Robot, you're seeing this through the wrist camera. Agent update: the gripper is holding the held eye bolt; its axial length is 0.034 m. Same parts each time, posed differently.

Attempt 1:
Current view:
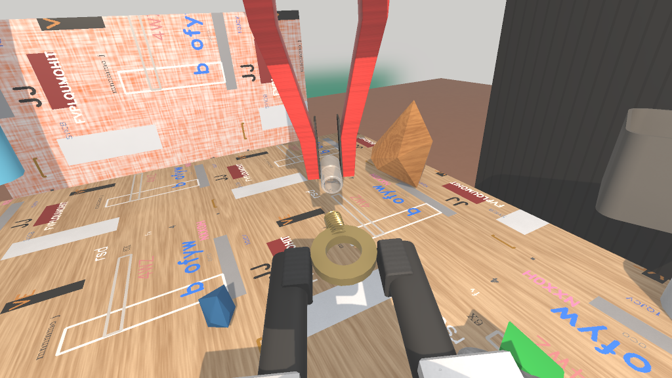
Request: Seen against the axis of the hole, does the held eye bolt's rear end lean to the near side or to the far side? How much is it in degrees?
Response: Far side, 7°

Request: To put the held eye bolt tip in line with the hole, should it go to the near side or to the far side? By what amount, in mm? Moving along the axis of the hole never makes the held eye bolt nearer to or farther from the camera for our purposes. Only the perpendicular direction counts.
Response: Far side, 1.7 mm

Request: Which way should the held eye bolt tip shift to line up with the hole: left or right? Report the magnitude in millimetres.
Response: Right, 1.5 mm

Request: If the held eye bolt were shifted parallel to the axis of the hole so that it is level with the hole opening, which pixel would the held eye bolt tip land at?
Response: [329, 183]

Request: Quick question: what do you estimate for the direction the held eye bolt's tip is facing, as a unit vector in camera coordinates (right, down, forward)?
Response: [-0.23, -0.64, 0.73]

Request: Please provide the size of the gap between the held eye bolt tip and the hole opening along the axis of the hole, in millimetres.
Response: 26.9 mm

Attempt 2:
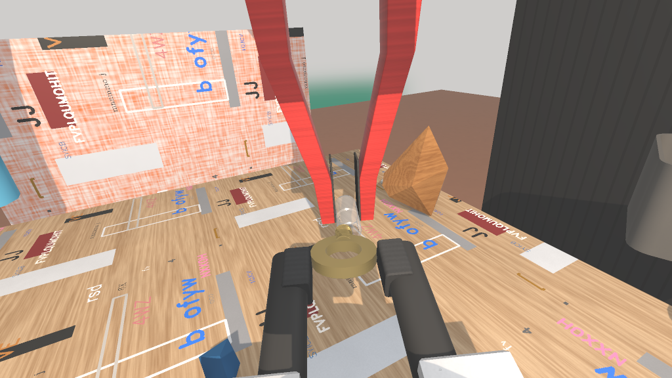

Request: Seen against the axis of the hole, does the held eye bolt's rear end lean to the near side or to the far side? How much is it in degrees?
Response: Near side, 15°

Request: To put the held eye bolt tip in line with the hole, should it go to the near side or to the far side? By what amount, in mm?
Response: Far side, 1.8 mm

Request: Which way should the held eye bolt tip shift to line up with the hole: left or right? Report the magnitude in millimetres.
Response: Right, 2.8 mm

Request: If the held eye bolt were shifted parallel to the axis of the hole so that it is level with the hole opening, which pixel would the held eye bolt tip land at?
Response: [343, 230]

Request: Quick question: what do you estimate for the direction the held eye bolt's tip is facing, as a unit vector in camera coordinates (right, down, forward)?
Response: [0.02, -0.31, 0.95]

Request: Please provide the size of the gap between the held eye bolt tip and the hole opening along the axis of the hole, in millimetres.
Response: 1.1 mm

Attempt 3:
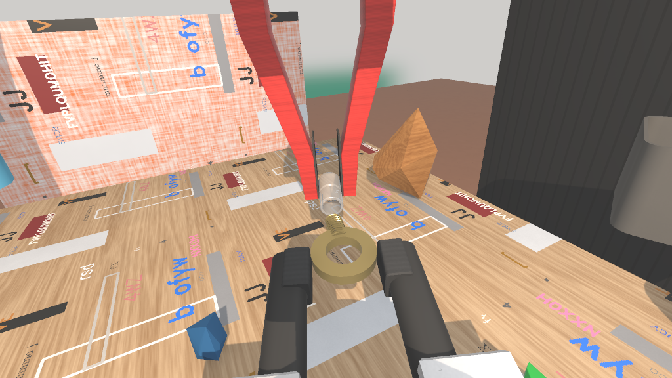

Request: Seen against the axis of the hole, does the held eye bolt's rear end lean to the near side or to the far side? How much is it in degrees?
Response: Far side, 1°

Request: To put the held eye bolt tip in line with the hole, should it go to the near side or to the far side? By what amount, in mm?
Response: 0.0 mm

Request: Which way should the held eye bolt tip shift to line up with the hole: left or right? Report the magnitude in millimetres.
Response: Left, 0.1 mm

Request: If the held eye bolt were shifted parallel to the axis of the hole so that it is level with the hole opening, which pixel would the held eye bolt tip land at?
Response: [331, 206]

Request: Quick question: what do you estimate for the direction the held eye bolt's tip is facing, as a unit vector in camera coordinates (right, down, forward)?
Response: [-0.21, -0.57, 0.80]

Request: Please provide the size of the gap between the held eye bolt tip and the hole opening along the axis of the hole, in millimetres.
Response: 9.6 mm

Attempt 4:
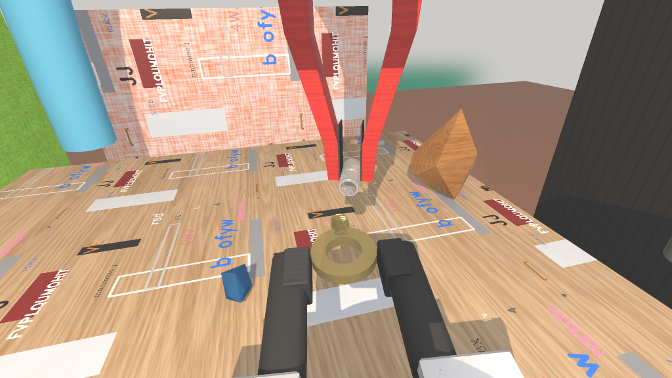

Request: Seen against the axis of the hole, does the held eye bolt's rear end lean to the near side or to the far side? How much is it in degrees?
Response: Near side, 3°

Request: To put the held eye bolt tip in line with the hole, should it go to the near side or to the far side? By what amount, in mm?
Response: Far side, 4.4 mm

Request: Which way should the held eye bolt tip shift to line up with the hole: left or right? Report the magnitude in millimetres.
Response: Right, 1.0 mm

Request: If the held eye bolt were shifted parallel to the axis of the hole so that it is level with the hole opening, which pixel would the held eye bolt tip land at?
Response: [347, 181]

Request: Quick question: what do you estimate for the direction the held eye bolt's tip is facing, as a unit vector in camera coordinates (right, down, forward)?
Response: [-0.07, -0.57, 0.82]

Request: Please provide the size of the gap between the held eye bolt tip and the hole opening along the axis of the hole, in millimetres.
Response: 30.7 mm

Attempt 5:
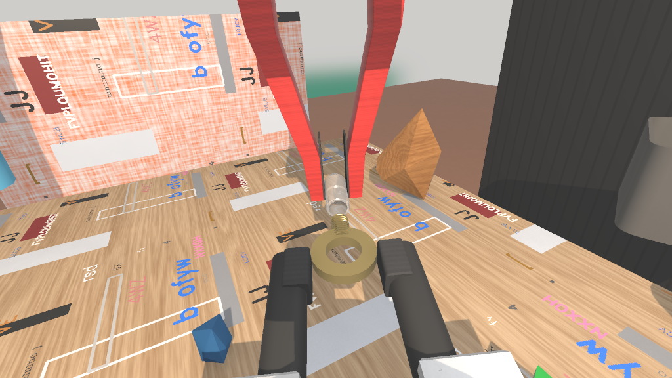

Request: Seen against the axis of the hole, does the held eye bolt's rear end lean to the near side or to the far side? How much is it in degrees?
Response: 0°

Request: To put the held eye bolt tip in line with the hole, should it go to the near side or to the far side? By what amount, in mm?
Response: 0.0 mm

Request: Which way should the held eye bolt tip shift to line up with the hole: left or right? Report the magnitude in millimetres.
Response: 0.0 mm

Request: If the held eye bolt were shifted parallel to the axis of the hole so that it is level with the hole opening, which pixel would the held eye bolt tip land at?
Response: [338, 208]

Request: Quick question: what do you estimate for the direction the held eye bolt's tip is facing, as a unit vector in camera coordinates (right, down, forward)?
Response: [-0.07, -0.57, 0.82]

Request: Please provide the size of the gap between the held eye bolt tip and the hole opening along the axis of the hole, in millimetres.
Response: 8.1 mm

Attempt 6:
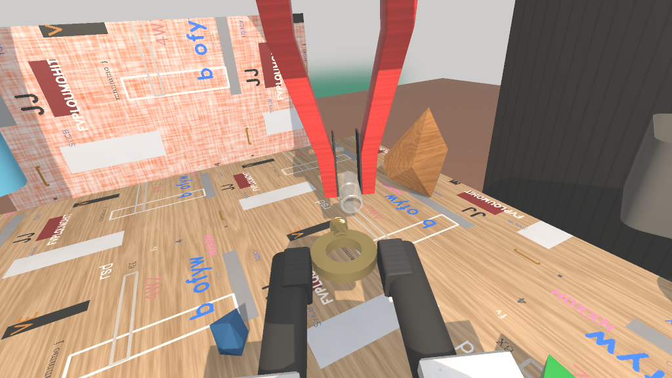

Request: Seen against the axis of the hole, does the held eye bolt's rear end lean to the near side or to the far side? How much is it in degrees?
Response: Near side, 5°

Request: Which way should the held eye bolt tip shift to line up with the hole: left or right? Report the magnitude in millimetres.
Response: Right, 7.8 mm

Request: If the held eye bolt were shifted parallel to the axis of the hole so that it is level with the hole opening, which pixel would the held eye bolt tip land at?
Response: [336, 206]

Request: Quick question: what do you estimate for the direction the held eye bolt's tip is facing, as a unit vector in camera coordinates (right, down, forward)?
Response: [-0.11, -0.49, 0.87]

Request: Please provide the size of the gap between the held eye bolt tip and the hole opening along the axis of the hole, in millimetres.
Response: 12.4 mm

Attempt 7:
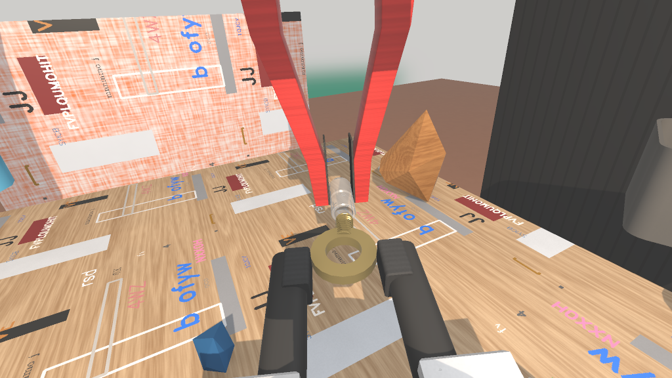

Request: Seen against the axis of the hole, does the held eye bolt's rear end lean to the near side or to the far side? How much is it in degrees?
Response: 0°

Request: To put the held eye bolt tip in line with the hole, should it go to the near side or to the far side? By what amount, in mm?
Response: Near side, 0.2 mm

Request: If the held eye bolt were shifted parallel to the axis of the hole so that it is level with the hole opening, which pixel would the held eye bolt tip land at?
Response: [343, 214]

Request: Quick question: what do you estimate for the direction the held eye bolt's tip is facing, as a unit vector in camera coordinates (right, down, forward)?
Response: [0.04, -0.59, 0.81]

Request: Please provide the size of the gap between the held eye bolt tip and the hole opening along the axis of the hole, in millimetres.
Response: 3.3 mm

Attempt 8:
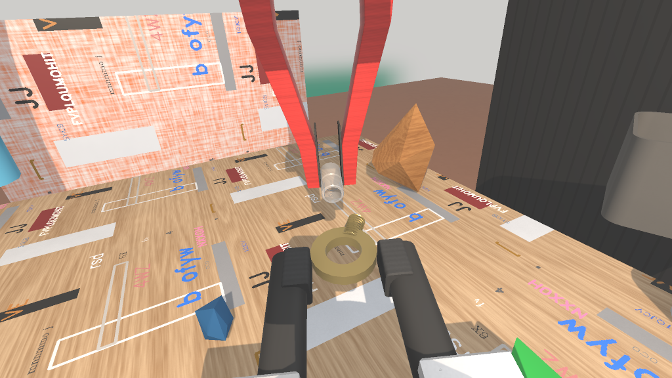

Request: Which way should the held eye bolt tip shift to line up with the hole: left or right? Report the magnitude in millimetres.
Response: Left, 9.4 mm

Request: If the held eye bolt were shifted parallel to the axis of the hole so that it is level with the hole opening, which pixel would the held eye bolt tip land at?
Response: [351, 192]

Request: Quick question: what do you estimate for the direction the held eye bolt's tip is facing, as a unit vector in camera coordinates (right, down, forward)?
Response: [0.30, -0.57, 0.76]

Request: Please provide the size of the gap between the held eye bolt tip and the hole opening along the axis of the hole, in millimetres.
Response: 21.3 mm
